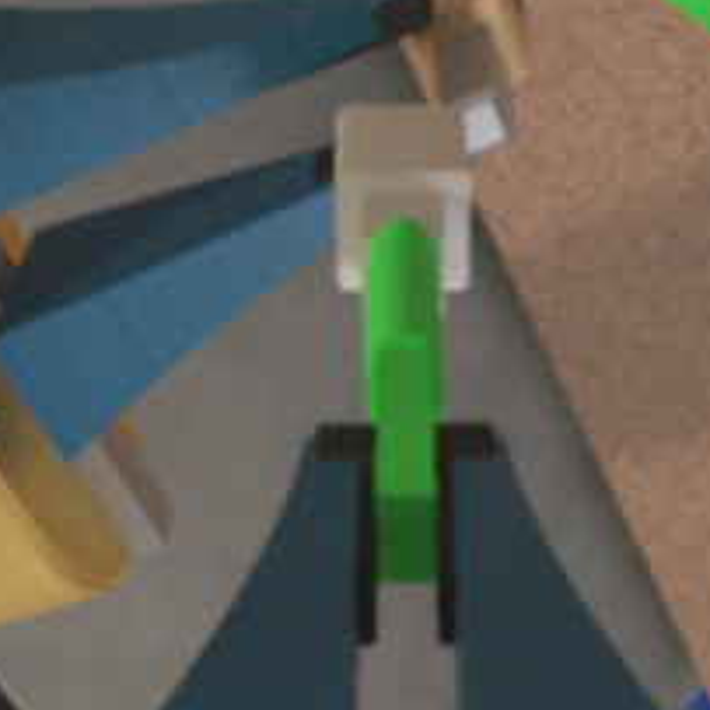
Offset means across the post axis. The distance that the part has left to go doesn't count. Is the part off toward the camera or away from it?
away

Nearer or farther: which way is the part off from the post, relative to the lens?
Farther

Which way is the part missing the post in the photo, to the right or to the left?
It's missing it to the left.

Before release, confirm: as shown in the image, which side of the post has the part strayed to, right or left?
Left

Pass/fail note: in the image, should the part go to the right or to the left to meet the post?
To the right

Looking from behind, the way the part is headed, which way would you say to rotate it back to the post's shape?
Counterclockwise.

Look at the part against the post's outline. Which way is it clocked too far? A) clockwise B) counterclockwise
A
